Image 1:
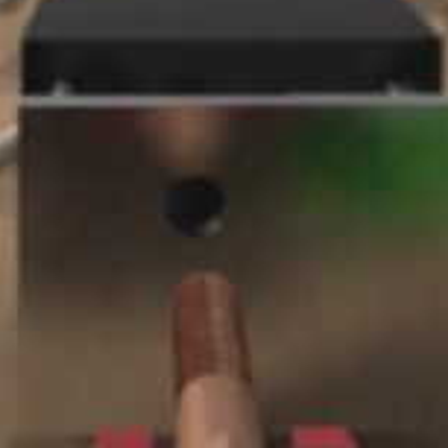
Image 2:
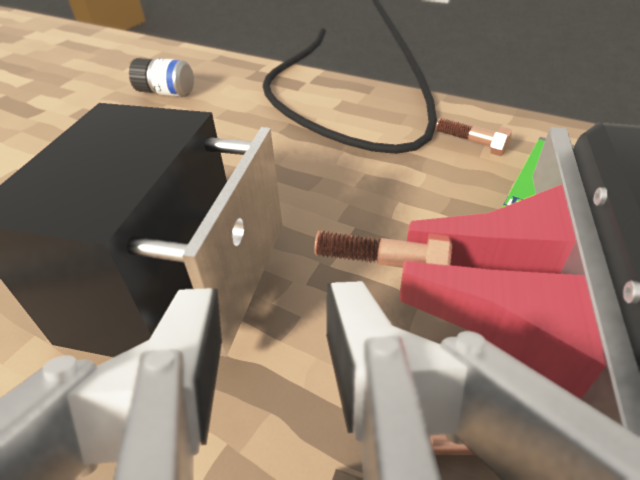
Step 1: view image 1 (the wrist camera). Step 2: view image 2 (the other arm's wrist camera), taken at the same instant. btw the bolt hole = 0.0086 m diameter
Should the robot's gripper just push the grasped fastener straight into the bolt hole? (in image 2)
Yes. It's lined up and straight, so guide it straight in.

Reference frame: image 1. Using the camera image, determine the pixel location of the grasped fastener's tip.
(206, 306)

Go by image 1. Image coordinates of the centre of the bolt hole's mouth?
(196, 206)

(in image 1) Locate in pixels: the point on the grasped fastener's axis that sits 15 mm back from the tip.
(214, 389)

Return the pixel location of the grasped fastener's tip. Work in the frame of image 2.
(317, 242)

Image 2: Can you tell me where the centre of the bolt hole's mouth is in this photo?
(238, 232)

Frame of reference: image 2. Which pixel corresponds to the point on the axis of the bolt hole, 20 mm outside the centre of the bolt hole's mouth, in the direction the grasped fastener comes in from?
(300, 240)

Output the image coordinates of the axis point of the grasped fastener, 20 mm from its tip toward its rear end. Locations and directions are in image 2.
(384, 251)

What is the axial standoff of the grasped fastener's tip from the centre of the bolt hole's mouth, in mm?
25.1

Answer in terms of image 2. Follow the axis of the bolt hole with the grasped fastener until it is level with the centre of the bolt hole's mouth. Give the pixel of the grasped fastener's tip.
(238, 231)

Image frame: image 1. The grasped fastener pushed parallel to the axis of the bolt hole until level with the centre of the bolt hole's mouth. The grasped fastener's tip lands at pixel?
(196, 206)
